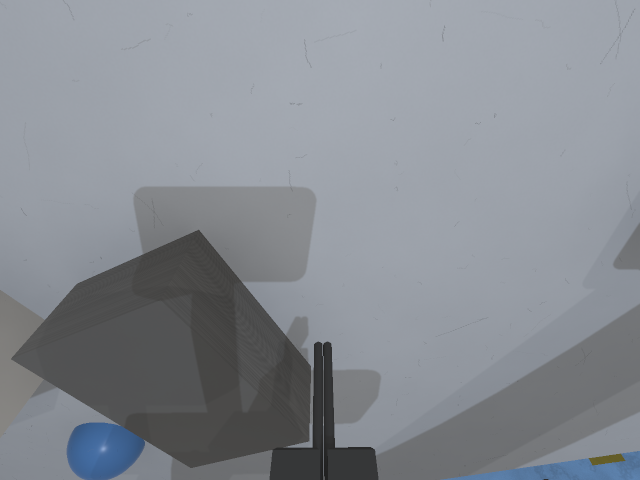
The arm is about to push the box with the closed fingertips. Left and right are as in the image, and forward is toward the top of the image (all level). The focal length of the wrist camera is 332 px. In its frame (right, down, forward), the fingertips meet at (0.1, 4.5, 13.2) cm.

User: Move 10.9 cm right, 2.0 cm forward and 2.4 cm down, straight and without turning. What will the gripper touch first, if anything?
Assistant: Nothing

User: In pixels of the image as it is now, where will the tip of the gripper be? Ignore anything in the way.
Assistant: (579, 273)

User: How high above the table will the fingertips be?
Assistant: 1.2 cm
